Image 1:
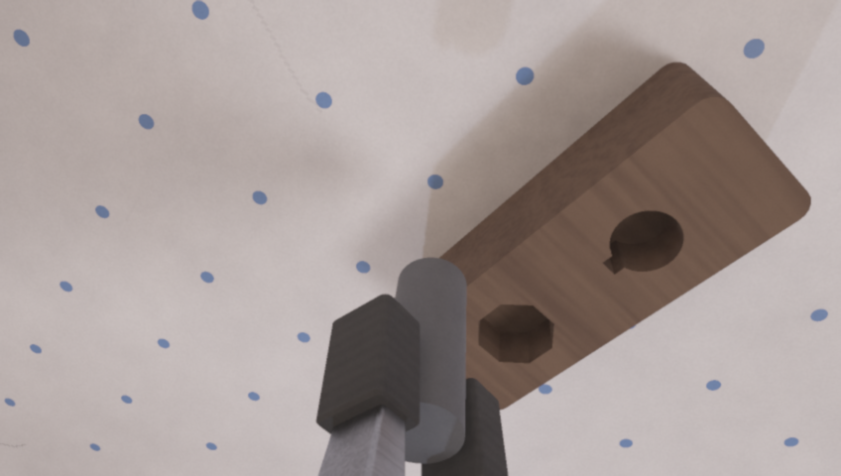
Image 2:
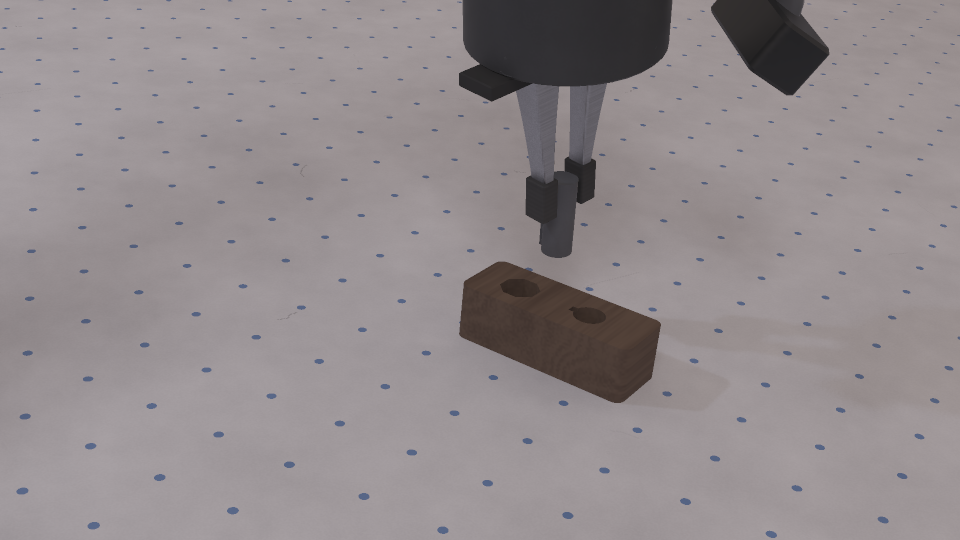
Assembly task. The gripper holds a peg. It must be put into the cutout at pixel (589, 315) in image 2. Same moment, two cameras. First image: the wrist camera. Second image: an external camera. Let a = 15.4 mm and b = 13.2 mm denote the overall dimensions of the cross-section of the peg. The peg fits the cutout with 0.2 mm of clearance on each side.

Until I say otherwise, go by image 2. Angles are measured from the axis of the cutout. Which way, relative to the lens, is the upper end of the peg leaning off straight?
Toward the lens

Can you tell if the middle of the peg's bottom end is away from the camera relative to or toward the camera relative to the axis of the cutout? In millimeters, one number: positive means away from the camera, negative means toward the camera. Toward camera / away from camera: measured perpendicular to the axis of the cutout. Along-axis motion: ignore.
+37.0

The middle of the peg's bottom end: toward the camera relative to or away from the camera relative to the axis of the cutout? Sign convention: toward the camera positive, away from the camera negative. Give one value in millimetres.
-37.0

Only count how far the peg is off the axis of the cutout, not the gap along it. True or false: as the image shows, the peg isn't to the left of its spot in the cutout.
False

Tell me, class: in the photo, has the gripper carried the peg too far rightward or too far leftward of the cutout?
It has carried it too far leftward.

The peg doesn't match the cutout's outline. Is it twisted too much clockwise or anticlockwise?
clockwise

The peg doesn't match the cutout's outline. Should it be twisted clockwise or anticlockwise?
anticlockwise

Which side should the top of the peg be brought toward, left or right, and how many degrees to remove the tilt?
Right, 2.0°

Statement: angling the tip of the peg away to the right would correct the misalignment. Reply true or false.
false
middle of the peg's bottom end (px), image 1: [431, 285]
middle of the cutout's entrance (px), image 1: [646, 242]
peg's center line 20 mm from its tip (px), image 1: [425, 360]
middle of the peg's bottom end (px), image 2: [556, 250]
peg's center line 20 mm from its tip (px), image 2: [559, 209]
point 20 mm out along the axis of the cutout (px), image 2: [595, 271]
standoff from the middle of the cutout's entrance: 9.2 mm
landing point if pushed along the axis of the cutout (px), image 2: [553, 269]
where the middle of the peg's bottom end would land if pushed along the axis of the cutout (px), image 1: [436, 260]

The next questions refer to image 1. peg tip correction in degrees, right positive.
2.3

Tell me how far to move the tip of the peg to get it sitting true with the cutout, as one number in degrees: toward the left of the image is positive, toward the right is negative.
-2.3°

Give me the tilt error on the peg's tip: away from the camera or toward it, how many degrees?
Toward the camera, 3.3°

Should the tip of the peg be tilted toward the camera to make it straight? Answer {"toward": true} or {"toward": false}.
{"toward": false}
